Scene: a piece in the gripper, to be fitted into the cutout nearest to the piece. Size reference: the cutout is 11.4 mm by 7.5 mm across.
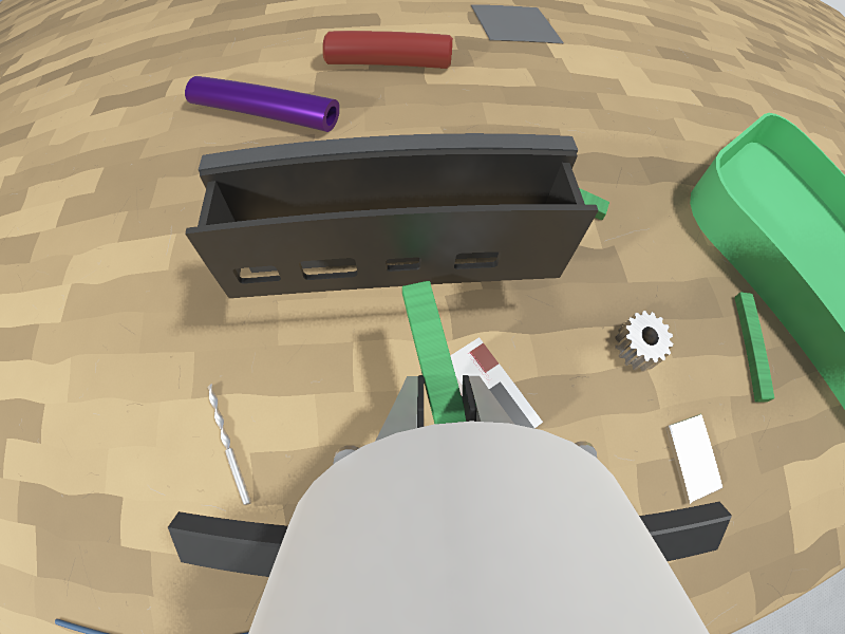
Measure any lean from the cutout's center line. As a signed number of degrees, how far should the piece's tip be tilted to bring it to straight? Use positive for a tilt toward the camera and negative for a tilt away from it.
-2°
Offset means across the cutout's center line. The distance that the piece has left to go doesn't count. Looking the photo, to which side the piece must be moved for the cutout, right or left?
Left
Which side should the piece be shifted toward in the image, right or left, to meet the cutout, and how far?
Left, 3.5 mm
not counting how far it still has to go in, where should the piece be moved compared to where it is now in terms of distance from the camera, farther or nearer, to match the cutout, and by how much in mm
nearer, 5.5 mm
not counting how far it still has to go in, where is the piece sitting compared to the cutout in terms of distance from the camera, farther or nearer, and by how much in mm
farther, 5.5 mm
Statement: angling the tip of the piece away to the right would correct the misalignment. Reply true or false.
true
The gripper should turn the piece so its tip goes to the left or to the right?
So the tip goes to the right.
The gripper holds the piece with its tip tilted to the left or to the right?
The tip is tilted to the left.
